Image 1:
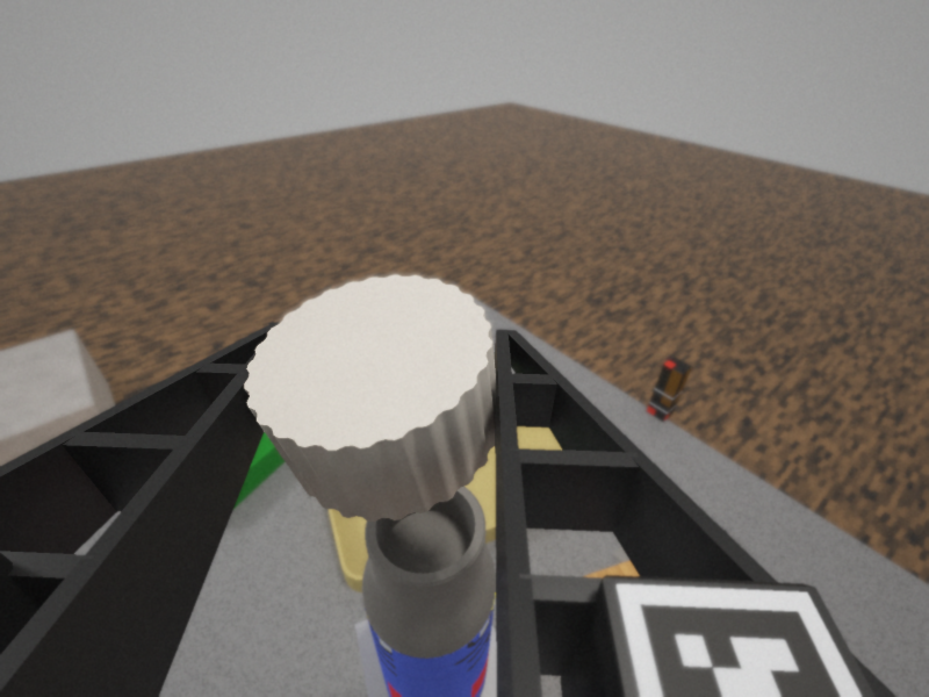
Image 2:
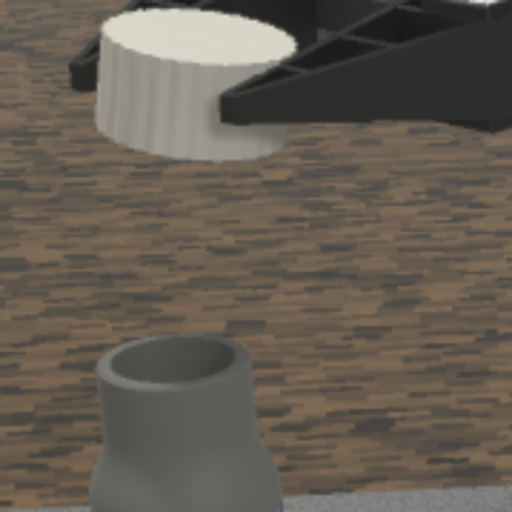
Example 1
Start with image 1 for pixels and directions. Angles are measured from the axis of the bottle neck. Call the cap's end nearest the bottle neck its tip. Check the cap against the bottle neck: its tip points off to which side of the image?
Right
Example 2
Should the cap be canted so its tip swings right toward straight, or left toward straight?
Left
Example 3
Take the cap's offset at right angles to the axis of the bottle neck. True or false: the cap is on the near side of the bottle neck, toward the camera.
True
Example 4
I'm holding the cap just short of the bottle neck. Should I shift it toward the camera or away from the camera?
I should shift it away from the camera.
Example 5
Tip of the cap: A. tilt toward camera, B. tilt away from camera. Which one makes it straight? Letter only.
A
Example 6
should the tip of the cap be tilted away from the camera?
no
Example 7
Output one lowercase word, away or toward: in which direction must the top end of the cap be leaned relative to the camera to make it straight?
away
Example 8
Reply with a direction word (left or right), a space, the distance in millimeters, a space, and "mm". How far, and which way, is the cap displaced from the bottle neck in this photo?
left 4.0 mm
